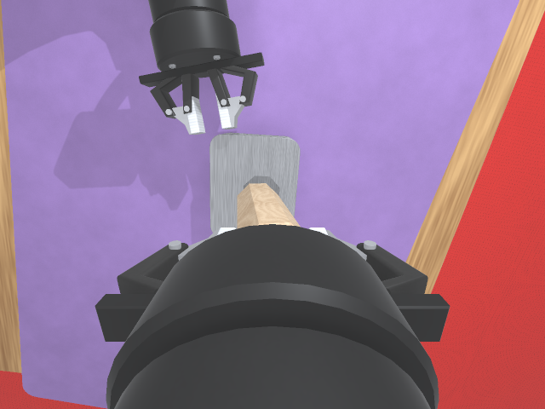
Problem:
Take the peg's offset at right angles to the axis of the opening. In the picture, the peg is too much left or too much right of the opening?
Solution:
Too much left
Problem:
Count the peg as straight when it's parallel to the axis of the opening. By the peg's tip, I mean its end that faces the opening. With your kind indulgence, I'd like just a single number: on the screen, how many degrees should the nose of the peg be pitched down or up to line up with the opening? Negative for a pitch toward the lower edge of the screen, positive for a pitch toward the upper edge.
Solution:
+3°
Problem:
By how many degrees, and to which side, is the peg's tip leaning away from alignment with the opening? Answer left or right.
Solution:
7 degrees, left
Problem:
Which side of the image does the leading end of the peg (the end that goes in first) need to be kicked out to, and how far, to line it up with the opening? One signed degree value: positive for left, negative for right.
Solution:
-7°
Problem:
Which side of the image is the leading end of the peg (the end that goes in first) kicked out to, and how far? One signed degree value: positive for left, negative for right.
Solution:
7°
